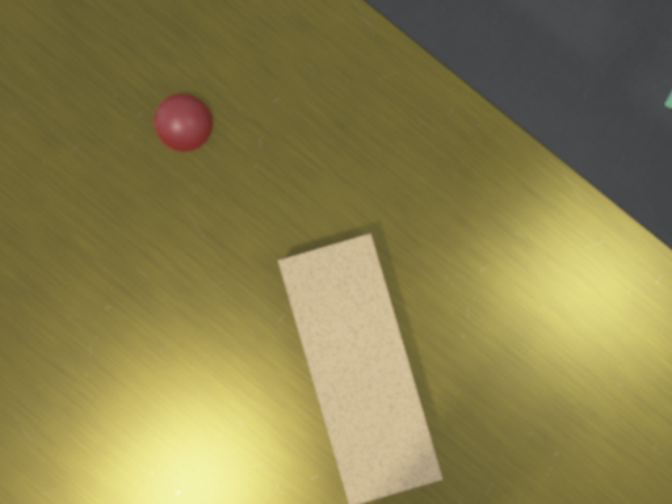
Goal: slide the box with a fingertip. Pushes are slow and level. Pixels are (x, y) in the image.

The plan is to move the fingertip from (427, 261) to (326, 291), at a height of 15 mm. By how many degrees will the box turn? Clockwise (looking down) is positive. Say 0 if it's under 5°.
-27
